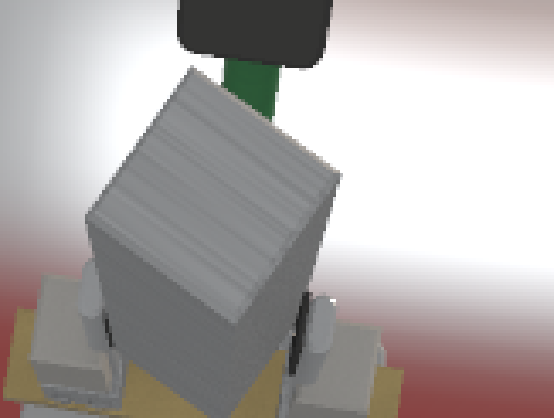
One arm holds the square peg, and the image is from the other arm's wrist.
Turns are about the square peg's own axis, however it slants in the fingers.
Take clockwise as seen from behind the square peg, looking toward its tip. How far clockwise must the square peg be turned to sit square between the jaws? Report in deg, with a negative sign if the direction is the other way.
26.3
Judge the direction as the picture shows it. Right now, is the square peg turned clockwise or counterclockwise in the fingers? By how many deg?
26.3° clockwise
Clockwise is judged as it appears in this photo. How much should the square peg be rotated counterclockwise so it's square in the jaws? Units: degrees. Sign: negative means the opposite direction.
26.3
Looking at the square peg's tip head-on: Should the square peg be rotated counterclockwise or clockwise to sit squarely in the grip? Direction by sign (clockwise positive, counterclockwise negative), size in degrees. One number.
-26.3
